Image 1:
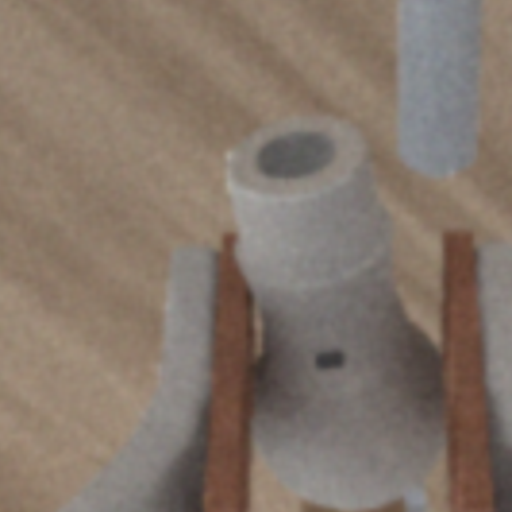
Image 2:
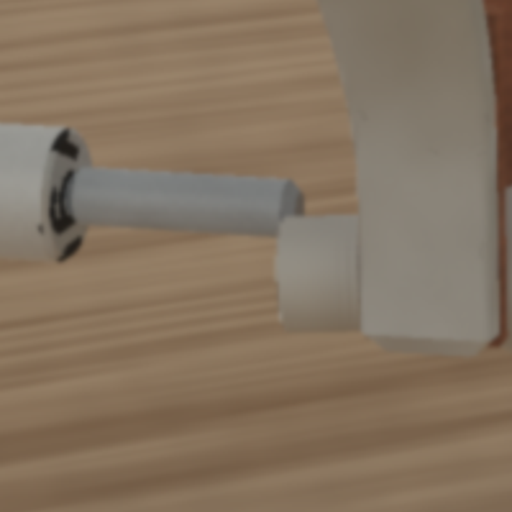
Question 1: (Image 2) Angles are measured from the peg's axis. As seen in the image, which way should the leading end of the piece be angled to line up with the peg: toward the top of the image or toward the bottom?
top

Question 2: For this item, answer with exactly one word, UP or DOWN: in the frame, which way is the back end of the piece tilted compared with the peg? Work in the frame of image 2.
UP

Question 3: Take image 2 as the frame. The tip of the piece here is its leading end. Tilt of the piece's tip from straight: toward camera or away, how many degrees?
Toward, 8.0°

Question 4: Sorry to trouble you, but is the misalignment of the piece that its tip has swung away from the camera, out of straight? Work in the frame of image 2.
No

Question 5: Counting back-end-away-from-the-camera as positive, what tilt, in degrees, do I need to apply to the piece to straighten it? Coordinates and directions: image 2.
-8.0 degrees

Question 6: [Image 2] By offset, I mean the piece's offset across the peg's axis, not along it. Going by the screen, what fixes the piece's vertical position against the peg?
Bring it higher

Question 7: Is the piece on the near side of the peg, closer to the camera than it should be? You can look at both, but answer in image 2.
Yes

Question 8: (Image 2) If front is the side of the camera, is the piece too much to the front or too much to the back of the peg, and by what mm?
Too much to the front, 9.4 mm.

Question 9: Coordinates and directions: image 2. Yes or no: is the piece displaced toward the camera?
Yes
